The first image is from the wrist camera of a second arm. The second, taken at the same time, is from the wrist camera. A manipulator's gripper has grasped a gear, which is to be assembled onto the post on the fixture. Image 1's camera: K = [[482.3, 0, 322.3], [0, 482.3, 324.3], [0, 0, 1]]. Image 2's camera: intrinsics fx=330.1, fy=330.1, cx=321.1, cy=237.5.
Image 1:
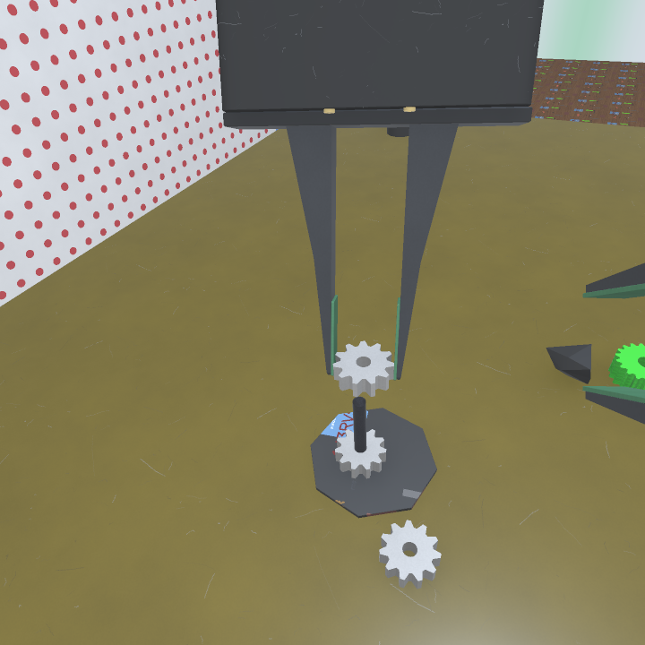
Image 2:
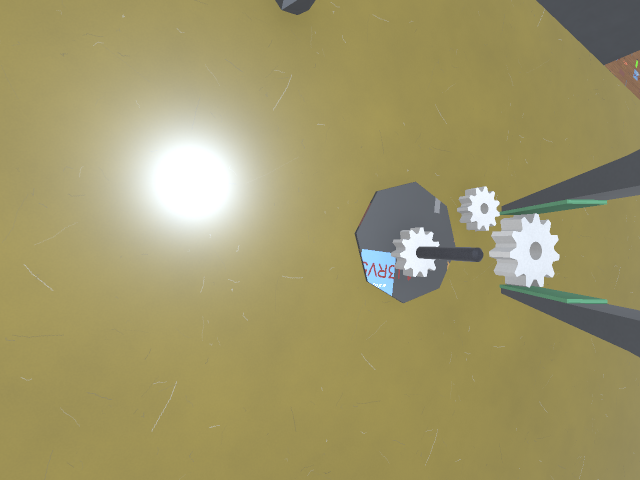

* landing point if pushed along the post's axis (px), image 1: (364, 398)
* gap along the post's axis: 19 mm
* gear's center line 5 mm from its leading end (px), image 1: (363, 368)
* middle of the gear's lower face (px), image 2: (514, 250)
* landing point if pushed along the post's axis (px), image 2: (479, 249)
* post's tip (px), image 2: (480, 254)
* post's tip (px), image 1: (359, 399)
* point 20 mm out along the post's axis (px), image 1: (358, 375)
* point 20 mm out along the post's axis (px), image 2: (517, 256)
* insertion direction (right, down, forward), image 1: [0.07, 0.76, 0.65]
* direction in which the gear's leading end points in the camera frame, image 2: [-0.39, 0.01, 0.92]
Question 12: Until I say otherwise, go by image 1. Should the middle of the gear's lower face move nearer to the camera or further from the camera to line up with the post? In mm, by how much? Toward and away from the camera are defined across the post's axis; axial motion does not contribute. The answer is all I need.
nearer, 1 mm
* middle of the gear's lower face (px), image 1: (363, 374)
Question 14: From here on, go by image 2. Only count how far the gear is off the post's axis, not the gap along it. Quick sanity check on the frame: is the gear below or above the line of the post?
Above
